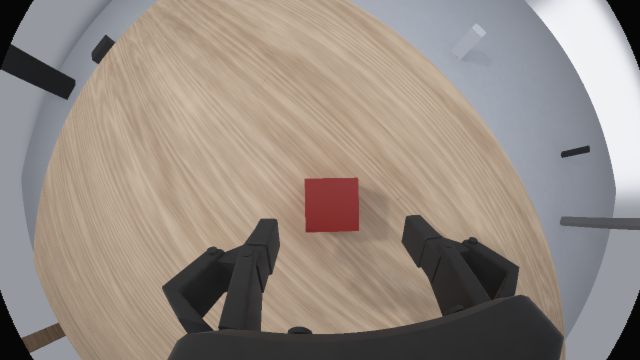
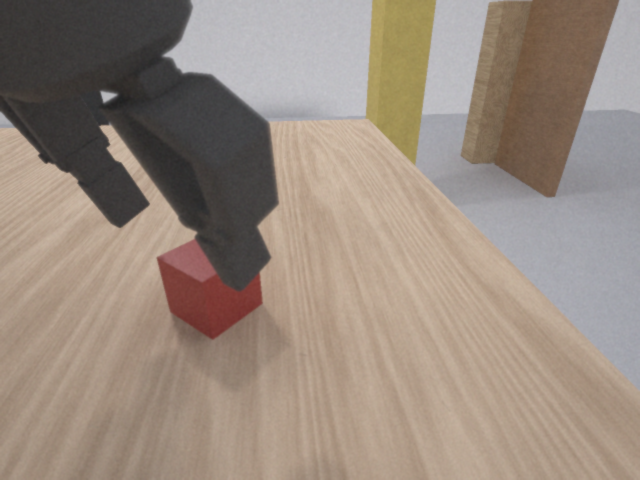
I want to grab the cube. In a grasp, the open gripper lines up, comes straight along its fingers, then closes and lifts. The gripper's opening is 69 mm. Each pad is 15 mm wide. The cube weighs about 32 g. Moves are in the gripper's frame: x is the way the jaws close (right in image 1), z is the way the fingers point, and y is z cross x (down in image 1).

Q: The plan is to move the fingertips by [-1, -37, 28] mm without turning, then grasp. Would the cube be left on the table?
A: Yes.

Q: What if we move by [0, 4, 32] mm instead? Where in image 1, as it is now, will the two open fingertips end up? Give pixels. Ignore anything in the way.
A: [287, 215] and [386, 213]

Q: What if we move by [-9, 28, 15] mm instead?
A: [273, 257] and [376, 256]

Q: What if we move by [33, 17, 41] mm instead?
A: [334, 225] and [419, 220]
